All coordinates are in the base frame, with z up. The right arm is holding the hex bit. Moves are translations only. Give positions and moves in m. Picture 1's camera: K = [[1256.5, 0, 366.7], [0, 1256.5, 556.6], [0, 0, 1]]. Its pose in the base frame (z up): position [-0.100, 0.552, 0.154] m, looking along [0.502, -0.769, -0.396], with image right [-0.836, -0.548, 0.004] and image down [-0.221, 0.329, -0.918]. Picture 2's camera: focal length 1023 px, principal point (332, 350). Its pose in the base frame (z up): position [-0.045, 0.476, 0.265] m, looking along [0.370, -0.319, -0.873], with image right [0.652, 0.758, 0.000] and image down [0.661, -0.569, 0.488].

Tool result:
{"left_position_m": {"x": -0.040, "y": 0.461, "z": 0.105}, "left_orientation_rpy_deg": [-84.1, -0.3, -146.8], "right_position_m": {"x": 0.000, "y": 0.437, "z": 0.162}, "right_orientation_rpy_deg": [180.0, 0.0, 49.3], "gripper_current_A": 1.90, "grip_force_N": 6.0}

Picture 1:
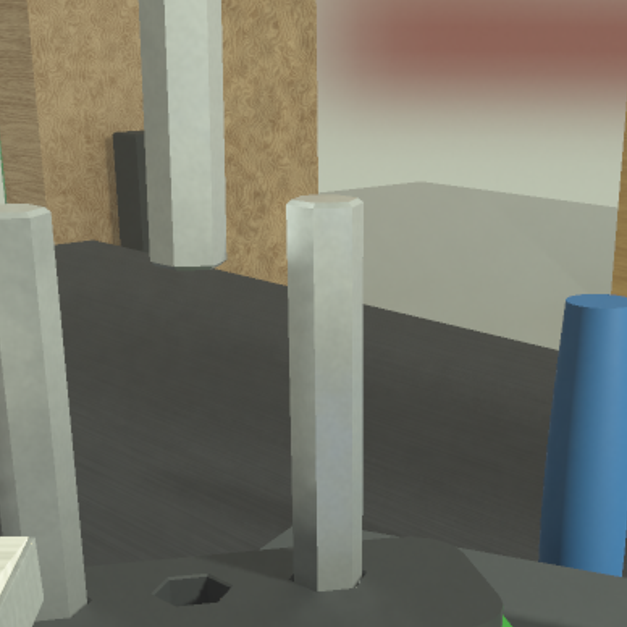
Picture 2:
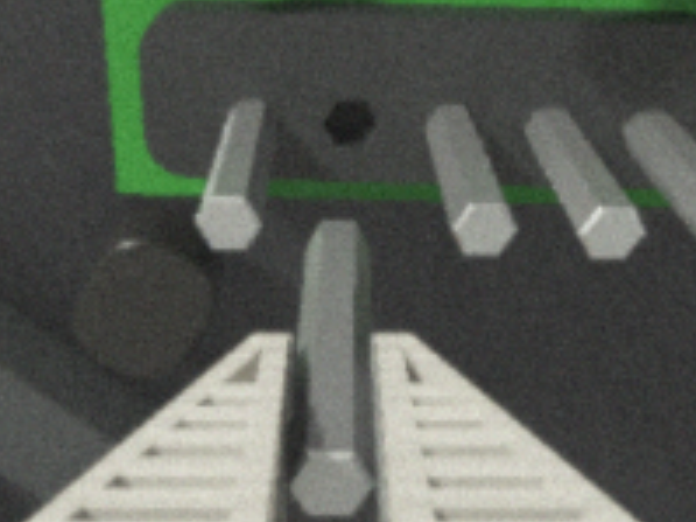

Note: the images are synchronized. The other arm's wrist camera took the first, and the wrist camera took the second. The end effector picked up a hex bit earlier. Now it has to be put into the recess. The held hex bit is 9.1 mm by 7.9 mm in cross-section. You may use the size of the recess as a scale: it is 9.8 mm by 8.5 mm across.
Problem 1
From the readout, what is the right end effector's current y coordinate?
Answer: 0.437
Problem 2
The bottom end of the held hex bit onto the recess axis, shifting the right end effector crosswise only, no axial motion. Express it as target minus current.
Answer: {"x": -0.003, "y": 0.006, "z": 0.000}
